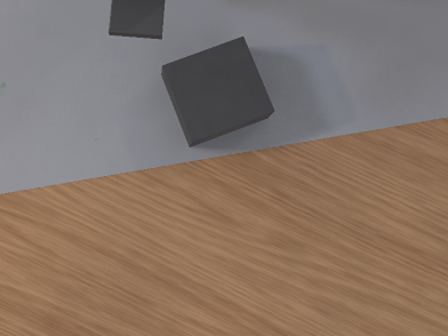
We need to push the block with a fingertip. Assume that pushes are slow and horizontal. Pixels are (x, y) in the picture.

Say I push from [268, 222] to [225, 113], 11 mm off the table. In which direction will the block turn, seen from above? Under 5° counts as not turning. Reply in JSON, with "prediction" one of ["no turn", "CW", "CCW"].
{"prediction": "no turn"}
